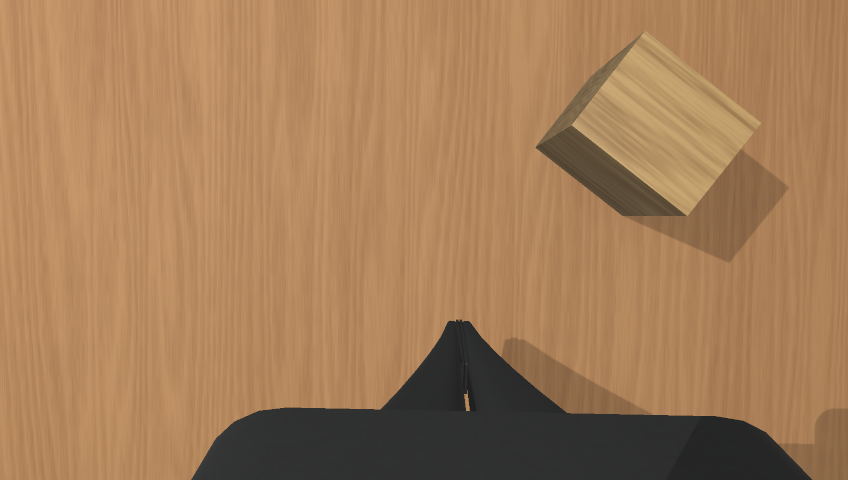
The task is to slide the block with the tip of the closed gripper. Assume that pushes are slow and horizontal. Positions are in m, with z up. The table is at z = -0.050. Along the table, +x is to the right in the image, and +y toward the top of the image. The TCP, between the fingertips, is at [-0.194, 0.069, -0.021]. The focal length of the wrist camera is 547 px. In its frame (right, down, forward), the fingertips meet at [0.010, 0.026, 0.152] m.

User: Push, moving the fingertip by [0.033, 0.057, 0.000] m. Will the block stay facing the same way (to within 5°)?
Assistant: No

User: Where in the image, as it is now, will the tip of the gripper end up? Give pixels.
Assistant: [578, 127]

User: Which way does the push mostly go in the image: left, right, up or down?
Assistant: up

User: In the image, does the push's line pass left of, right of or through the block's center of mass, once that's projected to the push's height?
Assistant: Left of it
